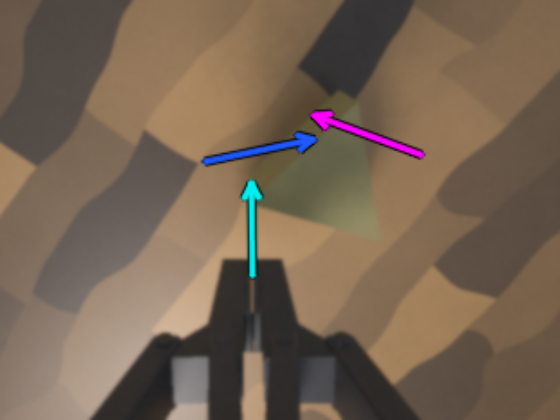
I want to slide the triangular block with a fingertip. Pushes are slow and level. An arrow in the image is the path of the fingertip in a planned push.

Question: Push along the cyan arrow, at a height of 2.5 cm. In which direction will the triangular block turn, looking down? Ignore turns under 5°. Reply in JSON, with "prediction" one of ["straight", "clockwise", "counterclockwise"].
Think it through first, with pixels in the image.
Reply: The push goes from (252, 275) to (251, 183).
In the image, it goes mostly up.
The center of mass is at (321, 170). Projected to the push's height, it's at (325, 177).
The push's line passes left of the center of mass.
Pushing up, left of the center of mass, turns it clockwise.
Answer: {"prediction": "clockwise"}
